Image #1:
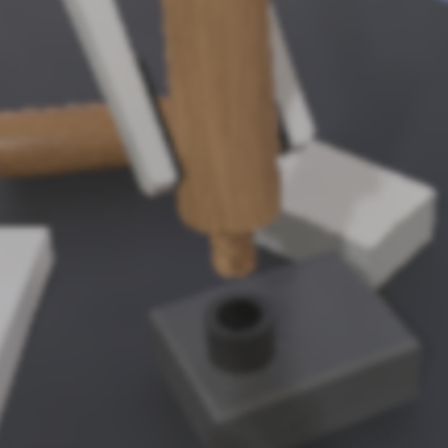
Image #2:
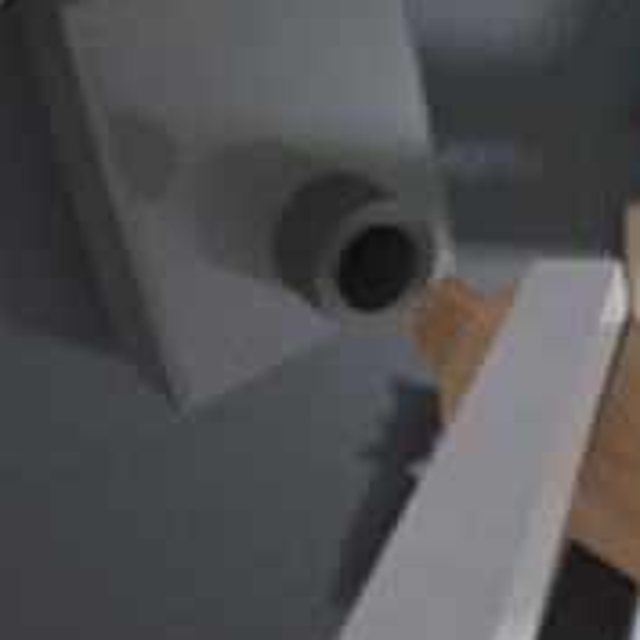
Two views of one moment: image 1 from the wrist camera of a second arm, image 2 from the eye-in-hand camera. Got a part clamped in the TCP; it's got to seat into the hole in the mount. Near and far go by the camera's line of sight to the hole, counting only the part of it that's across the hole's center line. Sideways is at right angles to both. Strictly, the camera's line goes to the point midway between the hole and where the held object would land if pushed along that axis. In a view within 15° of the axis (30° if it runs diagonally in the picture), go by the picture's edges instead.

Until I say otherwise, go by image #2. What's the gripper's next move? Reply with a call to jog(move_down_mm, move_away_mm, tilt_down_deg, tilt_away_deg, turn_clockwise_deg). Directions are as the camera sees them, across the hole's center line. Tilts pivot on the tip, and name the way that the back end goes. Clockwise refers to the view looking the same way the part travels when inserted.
jog(-0.2, 0.3, 0, 0, 0)
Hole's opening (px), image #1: [239, 314]
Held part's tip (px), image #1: [235, 263]
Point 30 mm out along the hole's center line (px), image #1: [231, 214]
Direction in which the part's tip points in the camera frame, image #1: [0.00, 0.77, 0.64]
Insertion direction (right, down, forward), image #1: [0.00, 0.77, 0.64]
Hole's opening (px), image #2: [377, 268]
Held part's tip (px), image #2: [442, 316]
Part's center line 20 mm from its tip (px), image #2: [543, 384]
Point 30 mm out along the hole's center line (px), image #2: [517, 364]
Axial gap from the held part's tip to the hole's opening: 15.5 mm
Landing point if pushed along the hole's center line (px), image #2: [374, 269]
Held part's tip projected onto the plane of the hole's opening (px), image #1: [238, 313]
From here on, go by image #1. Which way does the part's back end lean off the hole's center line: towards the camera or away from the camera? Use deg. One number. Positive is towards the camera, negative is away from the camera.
0
